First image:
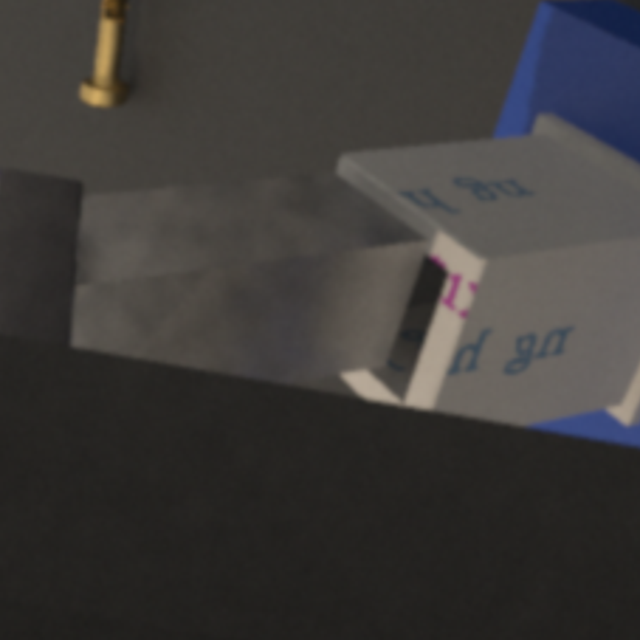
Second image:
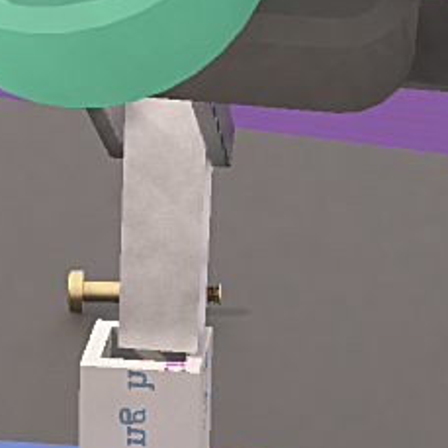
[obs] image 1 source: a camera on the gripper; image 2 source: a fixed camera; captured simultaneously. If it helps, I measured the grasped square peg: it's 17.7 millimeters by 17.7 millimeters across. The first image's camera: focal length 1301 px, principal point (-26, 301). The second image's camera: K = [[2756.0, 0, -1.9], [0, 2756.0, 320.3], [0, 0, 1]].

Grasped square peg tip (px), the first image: (359, 268)
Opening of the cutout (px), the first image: (376, 298)
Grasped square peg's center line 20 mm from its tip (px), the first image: (226, 286)
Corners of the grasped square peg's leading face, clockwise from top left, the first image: (335, 172), (429, 240), (385, 366), (299, 291)
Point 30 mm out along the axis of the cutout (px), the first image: (169, 329)
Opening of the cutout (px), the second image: (147, 344)
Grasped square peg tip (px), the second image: (162, 334)
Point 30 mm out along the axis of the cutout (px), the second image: (149, 219)
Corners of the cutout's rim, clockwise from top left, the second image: (111, 326), (193, 331), (184, 363), (99, 358)
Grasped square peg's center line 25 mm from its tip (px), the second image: (165, 231)
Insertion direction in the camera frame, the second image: [0.00, 0.93, 0.37]
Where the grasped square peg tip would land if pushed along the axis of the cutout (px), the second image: (161, 341)
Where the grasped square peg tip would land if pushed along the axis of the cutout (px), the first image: (369, 266)
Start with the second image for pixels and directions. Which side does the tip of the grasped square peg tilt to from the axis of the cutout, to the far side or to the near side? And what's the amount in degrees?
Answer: Far side, 1°
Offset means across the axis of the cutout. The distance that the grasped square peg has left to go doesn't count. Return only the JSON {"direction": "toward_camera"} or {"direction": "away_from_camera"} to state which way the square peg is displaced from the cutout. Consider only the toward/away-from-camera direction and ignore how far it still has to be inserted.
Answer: {"direction": "away_from_camera"}
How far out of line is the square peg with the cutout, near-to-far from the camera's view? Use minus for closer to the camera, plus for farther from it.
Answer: +2.4 mm
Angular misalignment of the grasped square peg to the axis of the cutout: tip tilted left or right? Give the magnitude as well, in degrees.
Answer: Left, 1°
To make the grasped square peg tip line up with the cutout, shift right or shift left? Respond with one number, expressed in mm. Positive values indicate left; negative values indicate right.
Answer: 3.3
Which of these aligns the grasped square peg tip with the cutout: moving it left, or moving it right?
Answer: Left
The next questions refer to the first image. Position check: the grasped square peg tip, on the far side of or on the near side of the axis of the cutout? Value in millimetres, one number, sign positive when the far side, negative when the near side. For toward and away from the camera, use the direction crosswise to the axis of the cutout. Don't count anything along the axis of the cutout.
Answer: 0.4
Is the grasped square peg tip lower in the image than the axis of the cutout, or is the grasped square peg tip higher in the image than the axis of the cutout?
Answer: Higher
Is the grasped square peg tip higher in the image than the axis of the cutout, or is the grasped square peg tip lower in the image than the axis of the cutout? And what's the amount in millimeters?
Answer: Higher, 4.0 mm
